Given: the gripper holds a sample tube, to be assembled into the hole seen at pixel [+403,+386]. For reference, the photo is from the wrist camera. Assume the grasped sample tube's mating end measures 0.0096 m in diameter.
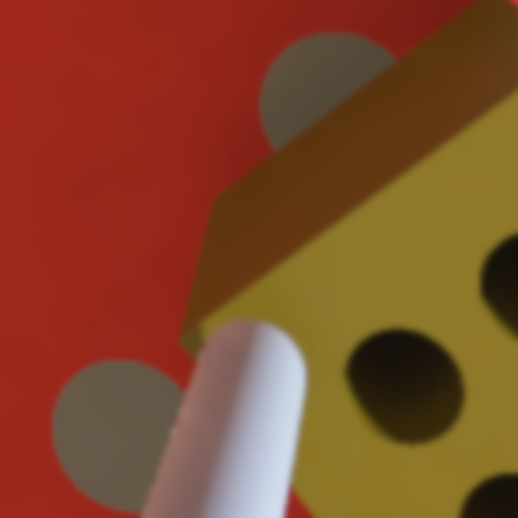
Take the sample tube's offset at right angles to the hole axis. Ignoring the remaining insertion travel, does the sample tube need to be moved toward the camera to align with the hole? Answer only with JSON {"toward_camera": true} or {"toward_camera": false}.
{"toward_camera": false}

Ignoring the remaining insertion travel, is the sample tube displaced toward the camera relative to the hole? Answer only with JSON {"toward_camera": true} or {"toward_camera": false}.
{"toward_camera": true}

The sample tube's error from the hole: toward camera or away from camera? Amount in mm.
Toward camera, 2 mm.

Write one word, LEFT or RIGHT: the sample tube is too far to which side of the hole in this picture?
LEFT

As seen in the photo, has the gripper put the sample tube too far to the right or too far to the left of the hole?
It has put it too far to the left.

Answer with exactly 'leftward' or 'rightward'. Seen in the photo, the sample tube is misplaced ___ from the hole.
leftward

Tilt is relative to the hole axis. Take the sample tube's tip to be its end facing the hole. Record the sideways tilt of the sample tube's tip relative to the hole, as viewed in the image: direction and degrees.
Right, 3°
